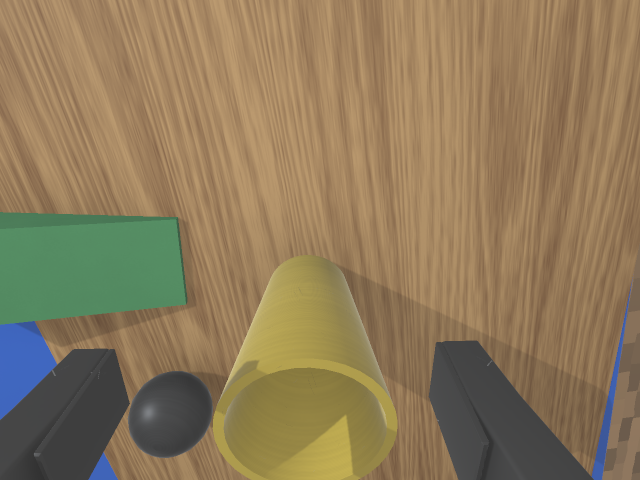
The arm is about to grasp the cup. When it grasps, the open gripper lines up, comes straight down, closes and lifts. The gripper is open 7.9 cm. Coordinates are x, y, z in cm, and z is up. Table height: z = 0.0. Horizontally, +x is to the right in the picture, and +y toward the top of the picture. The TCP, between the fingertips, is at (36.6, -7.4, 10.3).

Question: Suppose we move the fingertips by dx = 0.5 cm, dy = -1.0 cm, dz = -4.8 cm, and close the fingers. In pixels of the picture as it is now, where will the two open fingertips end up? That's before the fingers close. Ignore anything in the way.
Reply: (196, 304) and (405, 300)

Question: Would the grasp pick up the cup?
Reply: No.
